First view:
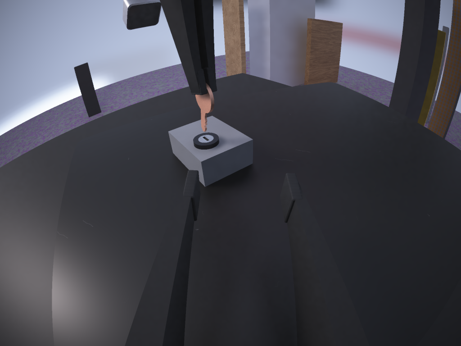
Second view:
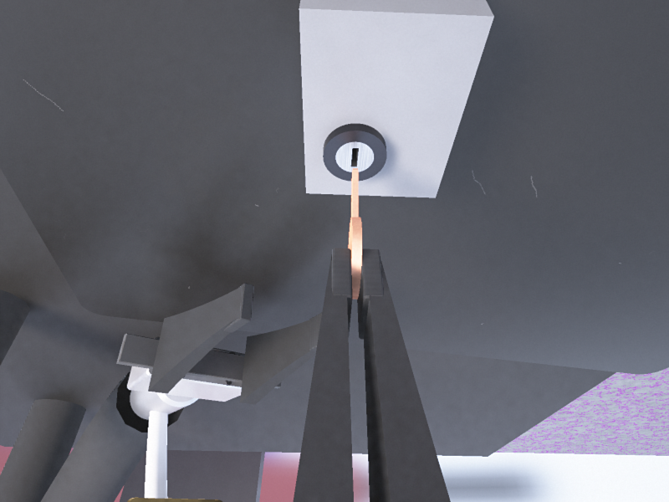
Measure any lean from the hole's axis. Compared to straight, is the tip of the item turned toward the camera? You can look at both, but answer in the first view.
No
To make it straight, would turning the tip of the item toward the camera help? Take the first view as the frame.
Yes
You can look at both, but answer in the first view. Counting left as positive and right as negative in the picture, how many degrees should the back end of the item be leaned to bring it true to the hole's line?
5°
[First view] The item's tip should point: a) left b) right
b
